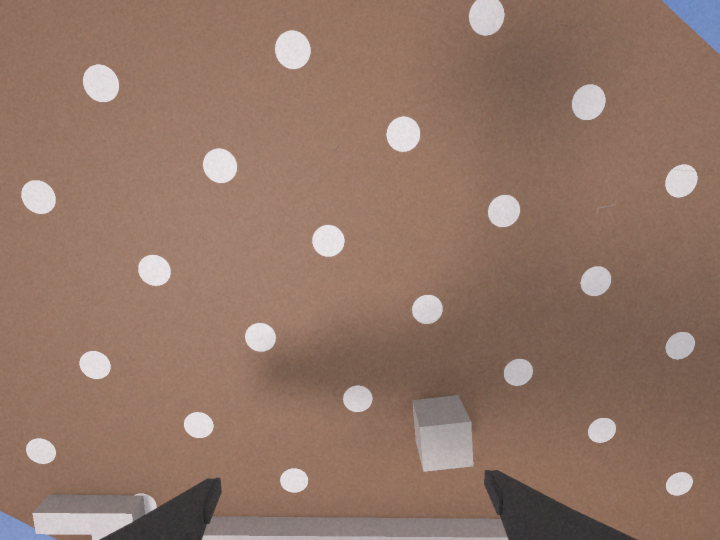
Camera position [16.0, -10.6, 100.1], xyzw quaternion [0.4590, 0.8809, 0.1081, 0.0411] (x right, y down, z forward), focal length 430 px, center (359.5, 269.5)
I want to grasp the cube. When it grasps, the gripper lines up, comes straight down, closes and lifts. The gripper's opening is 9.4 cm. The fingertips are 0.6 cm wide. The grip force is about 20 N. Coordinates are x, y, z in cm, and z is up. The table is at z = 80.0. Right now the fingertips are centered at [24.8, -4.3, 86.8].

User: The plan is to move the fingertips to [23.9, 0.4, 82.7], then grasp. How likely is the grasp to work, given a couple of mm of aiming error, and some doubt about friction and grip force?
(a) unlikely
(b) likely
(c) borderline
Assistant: a

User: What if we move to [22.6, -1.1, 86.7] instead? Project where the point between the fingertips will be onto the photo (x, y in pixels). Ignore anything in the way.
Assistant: [460, 477]
